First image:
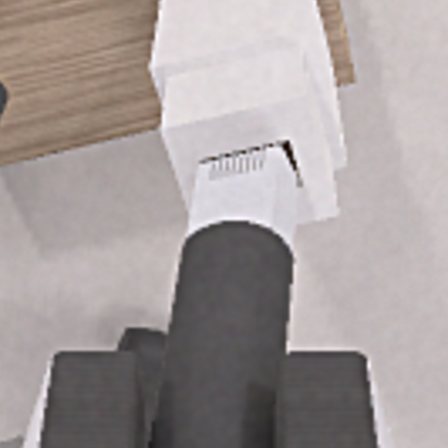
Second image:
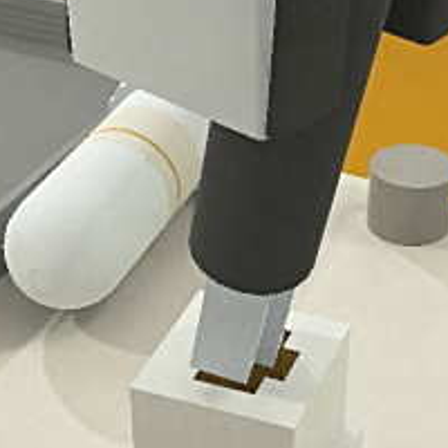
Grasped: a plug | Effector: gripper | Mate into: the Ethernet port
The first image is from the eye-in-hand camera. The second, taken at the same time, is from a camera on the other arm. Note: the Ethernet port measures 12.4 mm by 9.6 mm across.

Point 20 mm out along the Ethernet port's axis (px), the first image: (252, 256)
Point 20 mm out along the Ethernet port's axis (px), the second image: (244, 203)
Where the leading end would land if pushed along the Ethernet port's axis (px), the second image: (231, 351)
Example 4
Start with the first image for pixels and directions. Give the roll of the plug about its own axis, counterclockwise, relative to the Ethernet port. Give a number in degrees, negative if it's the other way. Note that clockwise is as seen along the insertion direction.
8
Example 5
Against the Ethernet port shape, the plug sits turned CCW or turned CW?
CCW
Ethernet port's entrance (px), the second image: (243, 354)
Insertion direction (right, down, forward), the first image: [0.02, -0.51, 0.86]
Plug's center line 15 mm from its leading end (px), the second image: (252, 248)
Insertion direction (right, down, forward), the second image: [-0.02, 0.83, 0.56]
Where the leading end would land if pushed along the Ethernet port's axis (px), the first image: (248, 163)
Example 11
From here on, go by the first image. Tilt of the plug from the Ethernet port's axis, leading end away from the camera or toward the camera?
Toward
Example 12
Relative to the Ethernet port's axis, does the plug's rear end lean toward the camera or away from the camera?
Away
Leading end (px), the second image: (231, 338)
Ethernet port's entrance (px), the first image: (251, 173)
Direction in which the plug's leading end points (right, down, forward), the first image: [0.10, -0.71, 0.70]
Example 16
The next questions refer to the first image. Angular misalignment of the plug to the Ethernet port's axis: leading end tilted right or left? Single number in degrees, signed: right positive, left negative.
5
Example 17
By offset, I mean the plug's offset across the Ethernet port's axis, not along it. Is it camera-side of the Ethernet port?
Yes.
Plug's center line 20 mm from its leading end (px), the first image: (234, 285)
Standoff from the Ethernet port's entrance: 2 mm
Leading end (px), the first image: (248, 170)
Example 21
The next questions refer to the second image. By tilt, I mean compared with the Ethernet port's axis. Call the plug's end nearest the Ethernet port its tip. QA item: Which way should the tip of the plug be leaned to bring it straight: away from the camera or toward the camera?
The tip should be leaned 13° toward the camera.
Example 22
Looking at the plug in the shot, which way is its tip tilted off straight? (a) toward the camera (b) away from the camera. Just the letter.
b
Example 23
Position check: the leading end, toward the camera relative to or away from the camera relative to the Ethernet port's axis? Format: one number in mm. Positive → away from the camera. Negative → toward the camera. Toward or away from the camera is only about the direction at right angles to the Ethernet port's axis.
1
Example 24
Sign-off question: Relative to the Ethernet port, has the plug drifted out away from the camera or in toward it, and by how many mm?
Out away from the camera, 1 mm
